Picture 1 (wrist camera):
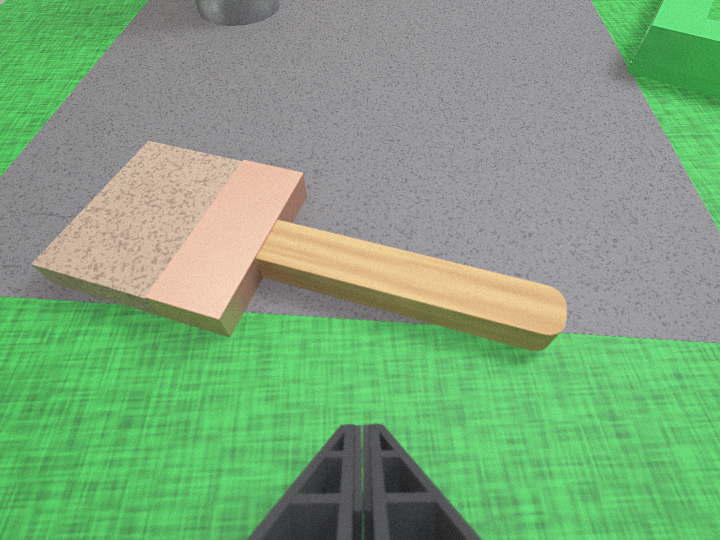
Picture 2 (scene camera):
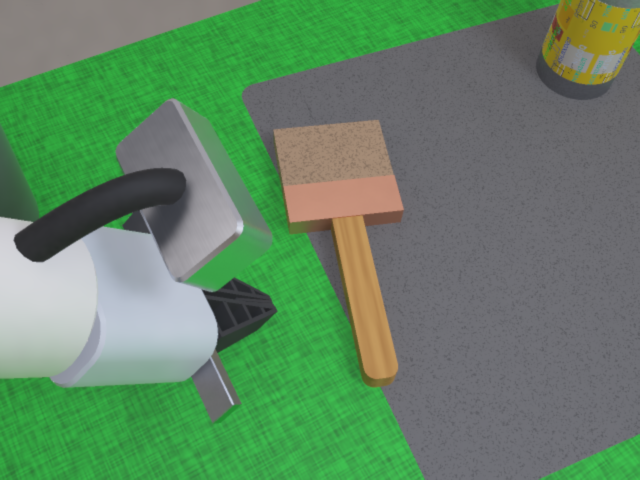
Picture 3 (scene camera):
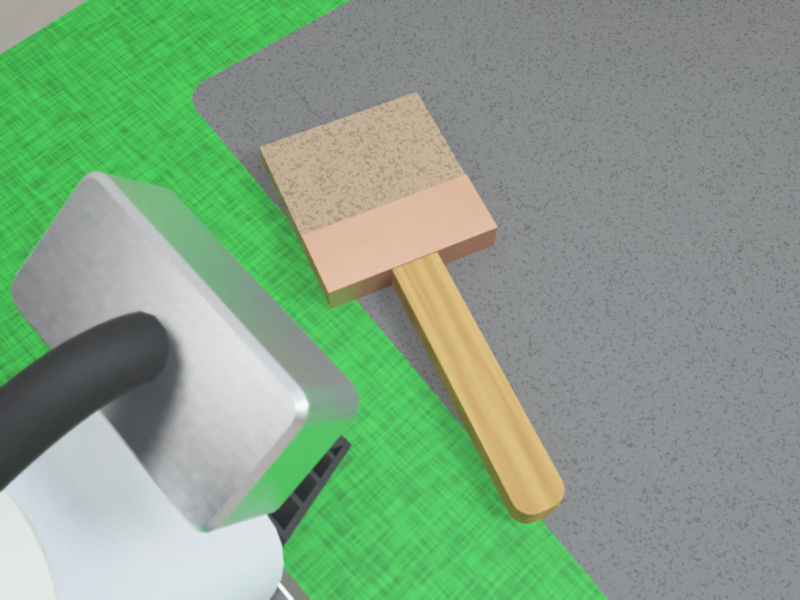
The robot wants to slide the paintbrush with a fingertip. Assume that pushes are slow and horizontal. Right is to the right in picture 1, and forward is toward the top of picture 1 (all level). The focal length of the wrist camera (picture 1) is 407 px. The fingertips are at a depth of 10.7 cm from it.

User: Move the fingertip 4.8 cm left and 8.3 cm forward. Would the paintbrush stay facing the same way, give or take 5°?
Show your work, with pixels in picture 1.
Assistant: The push goes from [362, 454] to [235, 217].
In picture 1, it goes mostly up.
The center of mass is at [250, 243].
The push's line passes through the center of mass.
Pushing up, through the center of mass, slides it with almost no turn.
Answer: Yes.

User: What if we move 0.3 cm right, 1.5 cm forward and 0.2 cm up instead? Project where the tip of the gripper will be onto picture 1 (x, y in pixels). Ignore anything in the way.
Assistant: [372, 394]

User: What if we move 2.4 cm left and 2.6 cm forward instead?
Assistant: [281, 360]
